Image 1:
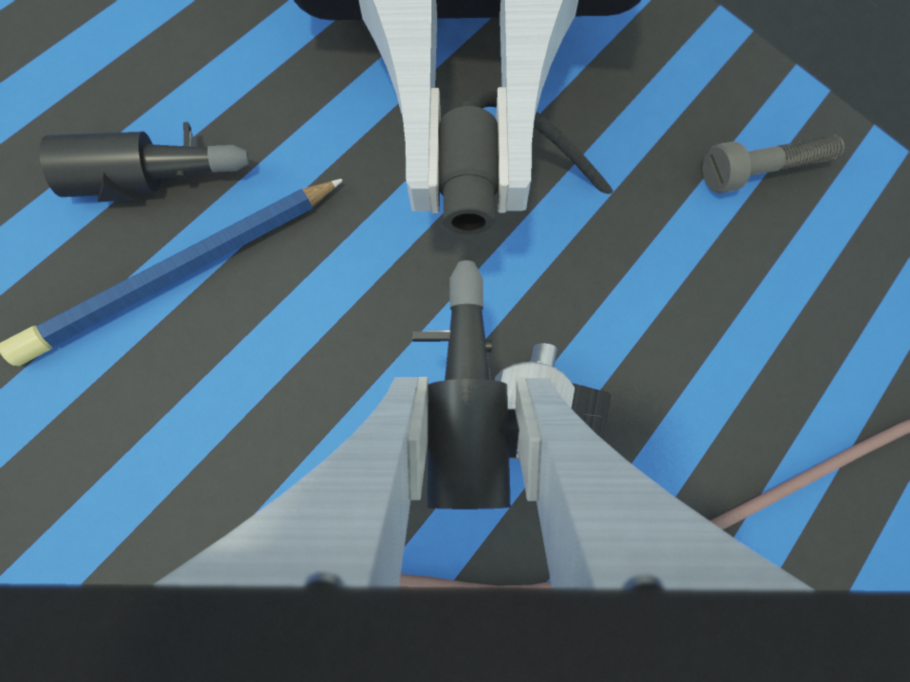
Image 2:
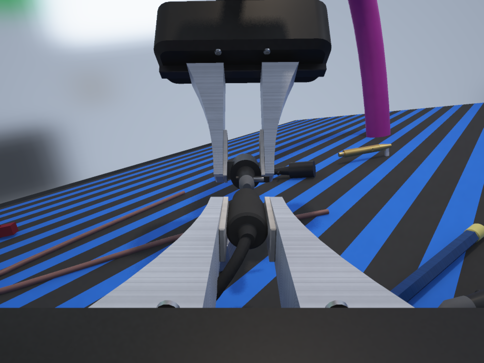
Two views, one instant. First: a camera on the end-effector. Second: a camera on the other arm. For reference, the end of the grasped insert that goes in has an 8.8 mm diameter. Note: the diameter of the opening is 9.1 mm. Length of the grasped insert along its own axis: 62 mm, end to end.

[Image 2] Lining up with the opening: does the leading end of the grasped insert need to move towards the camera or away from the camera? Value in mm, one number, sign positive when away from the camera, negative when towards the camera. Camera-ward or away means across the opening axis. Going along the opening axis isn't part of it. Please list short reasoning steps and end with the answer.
Image 2: leading end at [246, 187], opening at [246, 200]
Image 1: leading end at [466, 263], opening at [468, 222]
Let g be the gap along the axis, d the offset away from image 2's camera, and s the offset to the right in image 2
s ≈ 0.7 mm
In image 2 it looks 7.3 mm out along the axis: 0.39 g - 0.92 d + 0.01 s = 7.3
In image 1 it looks 10.6 mm out along the axis: 0.86 g + 0.51 d - 0.02 s = 10.6
Solving: g = 13.6 mm, d = -2.2 mm
Answer: 2.2
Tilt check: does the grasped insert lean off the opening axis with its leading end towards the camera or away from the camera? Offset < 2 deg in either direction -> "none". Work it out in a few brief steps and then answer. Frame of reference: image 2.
Leading end at [246, 187]
50 mm back along its center line: [245, 170]
If it were straight, that would be at [245, 162]
The difference has a component of 7.5 px away from the camera
At about 1.38 px/mm, that's 7.5 / 1.38 = 5.4 mm
Its tail end leans asin(5.4 / 50) = 6° that way, so its leading end points towards the camera
Answer: towards
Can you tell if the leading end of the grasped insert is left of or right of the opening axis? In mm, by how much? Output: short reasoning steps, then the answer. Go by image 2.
Leading end at [246, 187], opening at [246, 200]
Gap along the axis ≈ 13.7 mm
Pushed straight in, it lands at [247, 196]
Its miss has a component of 1.4 px right
Scale that way ≈ 1.98 px/mm
Offset = 1.4 / 1.98 = 0.7 mm
Answer: right, 0.7 mm
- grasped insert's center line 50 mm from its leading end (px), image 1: [468, 455]
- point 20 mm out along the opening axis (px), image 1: [468, 288]
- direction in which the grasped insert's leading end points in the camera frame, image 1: [-0.01, -0.97, 0.22]
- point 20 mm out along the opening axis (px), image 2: [245, 187]
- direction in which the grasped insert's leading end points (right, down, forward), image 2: [0.01, 0.23, -0.97]
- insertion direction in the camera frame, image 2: [0.00, 0.33, -0.94]
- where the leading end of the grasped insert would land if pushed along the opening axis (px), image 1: [466, 218]
